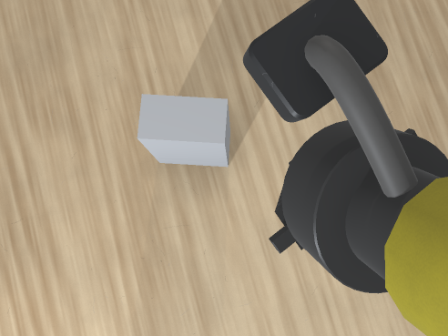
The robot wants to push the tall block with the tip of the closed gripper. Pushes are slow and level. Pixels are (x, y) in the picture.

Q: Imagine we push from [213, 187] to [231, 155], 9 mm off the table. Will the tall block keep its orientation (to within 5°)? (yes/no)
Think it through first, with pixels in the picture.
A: In the picture, it goes mostly up.
The center of mass is at [189, 134]. Projected to the push's height, it's at [194, 145].
The push's line passes right of the center of mass.
Pushing up, right of the center of mass, turns it counterclockwise.
Answer: no
